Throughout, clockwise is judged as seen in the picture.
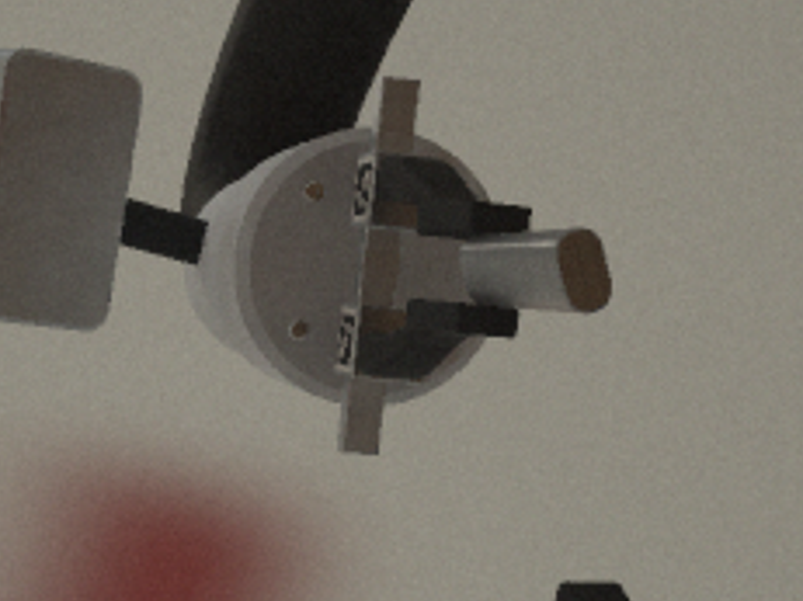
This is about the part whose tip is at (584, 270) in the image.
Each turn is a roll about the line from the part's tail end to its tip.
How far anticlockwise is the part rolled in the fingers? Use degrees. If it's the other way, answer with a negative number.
21.4
